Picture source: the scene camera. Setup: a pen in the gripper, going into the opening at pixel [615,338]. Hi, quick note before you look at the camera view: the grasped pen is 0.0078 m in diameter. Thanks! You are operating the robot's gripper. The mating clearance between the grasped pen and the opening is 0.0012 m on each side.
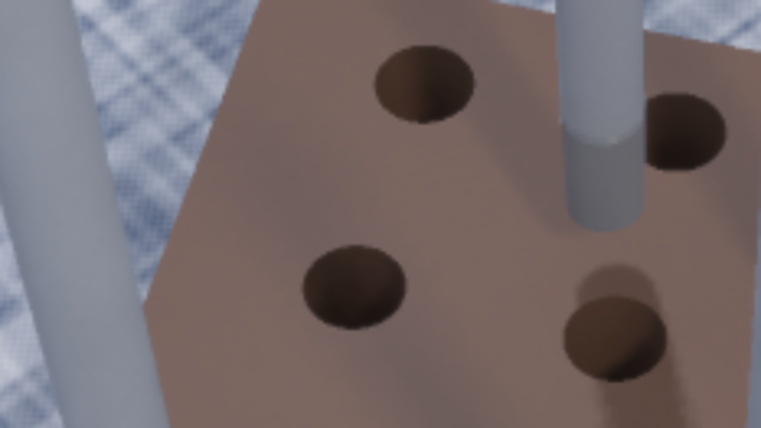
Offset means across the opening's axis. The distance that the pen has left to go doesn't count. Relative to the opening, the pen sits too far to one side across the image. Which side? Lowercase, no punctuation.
left

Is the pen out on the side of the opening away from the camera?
Yes

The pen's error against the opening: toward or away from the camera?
Away

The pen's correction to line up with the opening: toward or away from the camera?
Toward
